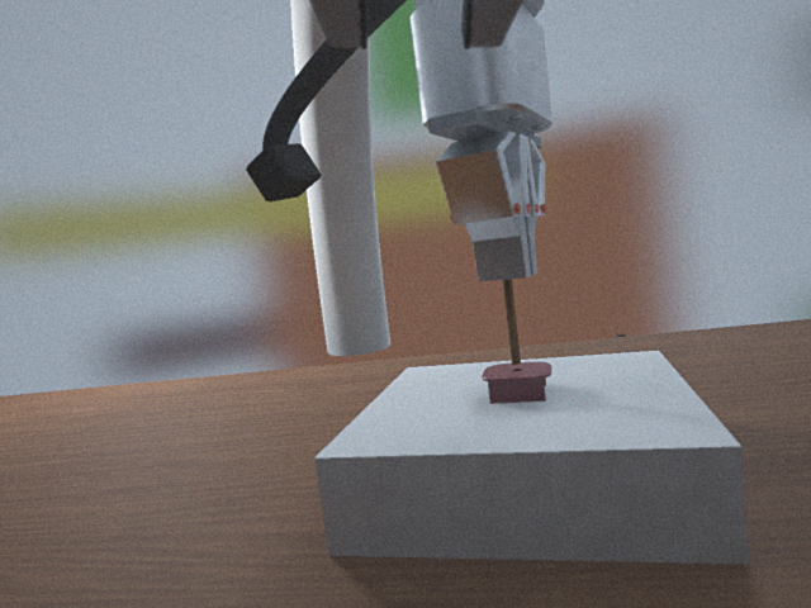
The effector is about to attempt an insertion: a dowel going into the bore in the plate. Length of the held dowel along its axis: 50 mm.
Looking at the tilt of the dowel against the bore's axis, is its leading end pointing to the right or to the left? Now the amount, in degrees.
0 degrees
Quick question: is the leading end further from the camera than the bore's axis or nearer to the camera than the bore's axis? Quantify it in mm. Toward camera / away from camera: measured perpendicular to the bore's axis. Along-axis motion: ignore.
Hard to tell from this view: probably between 3.0 mm nearer and 8.0 mm further. A closer look or another angle would help.
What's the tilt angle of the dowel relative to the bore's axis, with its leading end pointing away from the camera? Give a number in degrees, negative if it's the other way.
0
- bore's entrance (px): [517, 369]
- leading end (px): [516, 363]
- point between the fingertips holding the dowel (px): [508, 277]
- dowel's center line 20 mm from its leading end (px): [511, 321]
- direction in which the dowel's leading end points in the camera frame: [0.13, 0.99, 0.10]
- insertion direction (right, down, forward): [0.12, 0.99, 0.10]
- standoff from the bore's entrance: 3.1 mm
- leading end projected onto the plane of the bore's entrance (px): [517, 370]
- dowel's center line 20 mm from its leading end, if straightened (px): [511, 321]
